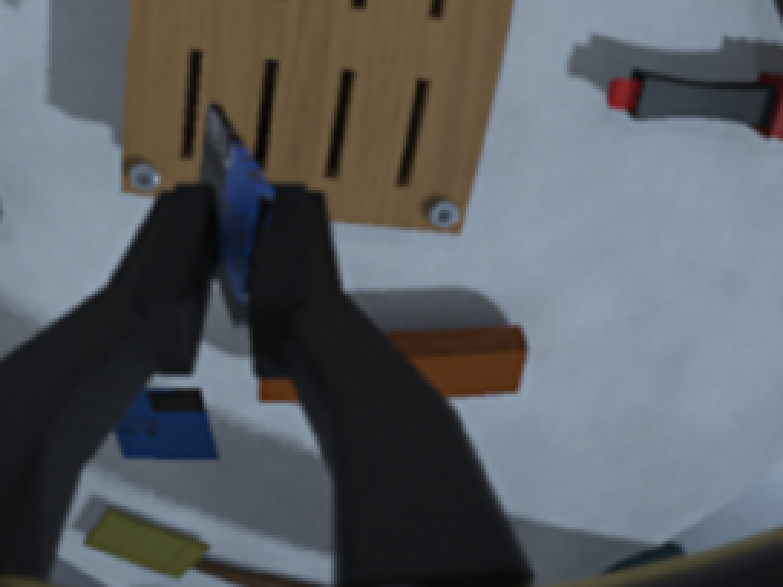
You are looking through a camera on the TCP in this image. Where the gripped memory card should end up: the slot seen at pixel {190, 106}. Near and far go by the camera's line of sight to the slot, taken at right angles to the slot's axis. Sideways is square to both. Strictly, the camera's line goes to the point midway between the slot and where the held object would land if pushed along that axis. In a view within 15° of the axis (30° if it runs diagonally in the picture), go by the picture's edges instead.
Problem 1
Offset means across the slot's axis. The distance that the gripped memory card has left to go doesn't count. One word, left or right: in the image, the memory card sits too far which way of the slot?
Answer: right
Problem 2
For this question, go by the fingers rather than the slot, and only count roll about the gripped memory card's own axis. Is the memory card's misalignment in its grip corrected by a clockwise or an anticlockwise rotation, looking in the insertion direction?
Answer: Anticlockwise
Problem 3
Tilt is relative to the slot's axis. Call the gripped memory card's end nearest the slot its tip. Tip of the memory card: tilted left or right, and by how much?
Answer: Left by 20°
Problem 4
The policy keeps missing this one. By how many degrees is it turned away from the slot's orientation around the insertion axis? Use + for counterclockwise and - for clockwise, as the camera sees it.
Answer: -2°
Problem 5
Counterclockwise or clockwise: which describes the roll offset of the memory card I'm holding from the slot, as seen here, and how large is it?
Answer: Clockwise, 2°.
